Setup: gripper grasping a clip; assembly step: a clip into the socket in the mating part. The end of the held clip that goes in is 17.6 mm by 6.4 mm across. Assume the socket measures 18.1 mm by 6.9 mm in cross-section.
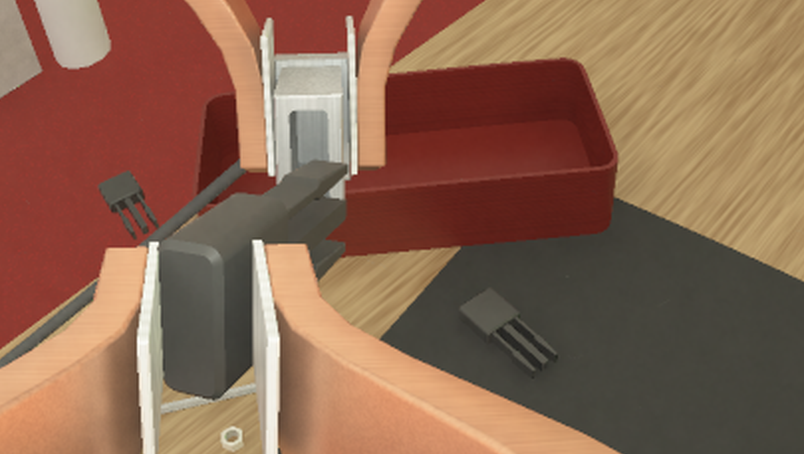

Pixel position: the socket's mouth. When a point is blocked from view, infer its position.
(309, 159)
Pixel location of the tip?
(329, 206)
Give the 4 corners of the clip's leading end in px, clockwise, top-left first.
(312, 159), (348, 163), (345, 252), (310, 246)
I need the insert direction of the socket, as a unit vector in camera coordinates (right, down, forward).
[0.13, -0.39, 0.91]
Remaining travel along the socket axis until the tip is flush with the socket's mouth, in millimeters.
10.5 mm
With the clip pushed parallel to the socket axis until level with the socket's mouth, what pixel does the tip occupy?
(329, 187)
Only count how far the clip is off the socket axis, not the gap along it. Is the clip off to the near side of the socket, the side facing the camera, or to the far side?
far
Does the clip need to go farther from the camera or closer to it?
Closer to the camera, by 5.2 mm.
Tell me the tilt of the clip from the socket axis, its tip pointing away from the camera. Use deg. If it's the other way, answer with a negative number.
-0.8
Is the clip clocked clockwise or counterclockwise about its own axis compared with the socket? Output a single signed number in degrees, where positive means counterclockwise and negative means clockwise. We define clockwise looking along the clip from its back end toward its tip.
-2.6
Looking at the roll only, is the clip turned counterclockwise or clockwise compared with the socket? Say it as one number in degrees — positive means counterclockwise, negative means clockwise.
-2.6
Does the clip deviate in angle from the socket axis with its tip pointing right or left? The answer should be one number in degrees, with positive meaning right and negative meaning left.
20.0
